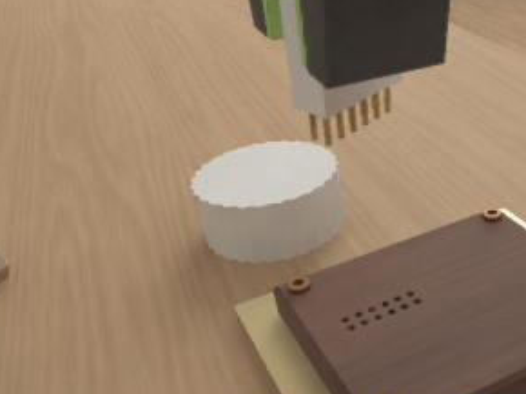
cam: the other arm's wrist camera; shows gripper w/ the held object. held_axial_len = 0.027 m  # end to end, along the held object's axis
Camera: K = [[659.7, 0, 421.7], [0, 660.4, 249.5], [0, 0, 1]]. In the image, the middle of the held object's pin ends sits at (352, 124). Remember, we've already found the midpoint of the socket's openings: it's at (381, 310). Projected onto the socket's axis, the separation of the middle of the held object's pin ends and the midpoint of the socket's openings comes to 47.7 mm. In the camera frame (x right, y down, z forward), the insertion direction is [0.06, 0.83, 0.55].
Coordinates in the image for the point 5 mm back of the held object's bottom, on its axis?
(350, 100)
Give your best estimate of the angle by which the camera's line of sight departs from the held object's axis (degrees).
65°
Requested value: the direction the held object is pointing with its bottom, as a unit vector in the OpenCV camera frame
[0.01, 0.80, 0.59]
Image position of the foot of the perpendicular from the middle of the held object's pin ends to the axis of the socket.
(357, 120)
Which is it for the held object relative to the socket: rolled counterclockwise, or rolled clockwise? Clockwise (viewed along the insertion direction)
counterclockwise
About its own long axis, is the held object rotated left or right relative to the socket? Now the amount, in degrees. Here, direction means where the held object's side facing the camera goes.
right, 24°
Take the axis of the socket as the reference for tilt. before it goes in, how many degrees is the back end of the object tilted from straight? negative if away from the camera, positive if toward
+3°
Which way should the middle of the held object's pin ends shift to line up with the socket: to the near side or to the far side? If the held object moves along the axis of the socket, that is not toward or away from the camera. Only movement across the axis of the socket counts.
far side
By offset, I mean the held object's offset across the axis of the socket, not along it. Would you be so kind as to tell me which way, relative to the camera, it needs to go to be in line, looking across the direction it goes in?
Away from the camera
